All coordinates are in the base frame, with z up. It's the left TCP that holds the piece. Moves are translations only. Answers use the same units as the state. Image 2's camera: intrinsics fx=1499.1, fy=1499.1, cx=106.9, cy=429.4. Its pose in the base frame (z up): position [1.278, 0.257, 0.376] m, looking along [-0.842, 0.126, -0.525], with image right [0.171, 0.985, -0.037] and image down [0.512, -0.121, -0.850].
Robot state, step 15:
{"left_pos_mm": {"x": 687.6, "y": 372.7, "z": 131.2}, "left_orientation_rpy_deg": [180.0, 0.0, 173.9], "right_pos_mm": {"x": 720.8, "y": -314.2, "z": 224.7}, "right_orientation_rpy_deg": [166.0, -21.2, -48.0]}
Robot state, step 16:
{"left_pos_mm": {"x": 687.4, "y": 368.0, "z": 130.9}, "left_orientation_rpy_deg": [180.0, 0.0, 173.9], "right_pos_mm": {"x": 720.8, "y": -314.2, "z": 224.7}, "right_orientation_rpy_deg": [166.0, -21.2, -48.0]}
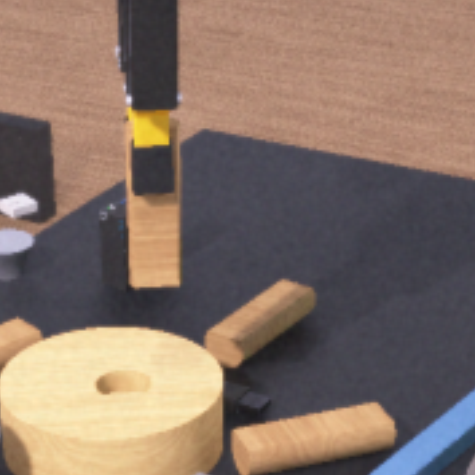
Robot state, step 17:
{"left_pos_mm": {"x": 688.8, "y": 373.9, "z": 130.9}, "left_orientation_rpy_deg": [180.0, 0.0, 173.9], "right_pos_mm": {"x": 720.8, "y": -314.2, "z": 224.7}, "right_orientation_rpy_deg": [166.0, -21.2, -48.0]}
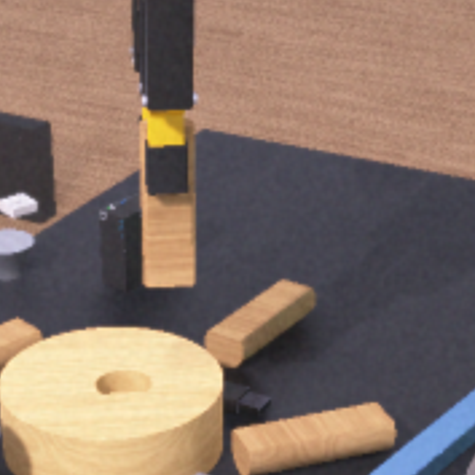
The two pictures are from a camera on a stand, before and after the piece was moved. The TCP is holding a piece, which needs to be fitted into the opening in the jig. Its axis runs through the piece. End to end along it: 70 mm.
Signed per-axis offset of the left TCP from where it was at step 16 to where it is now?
{"x": 1.4, "y": 5.9, "z": 0.0}
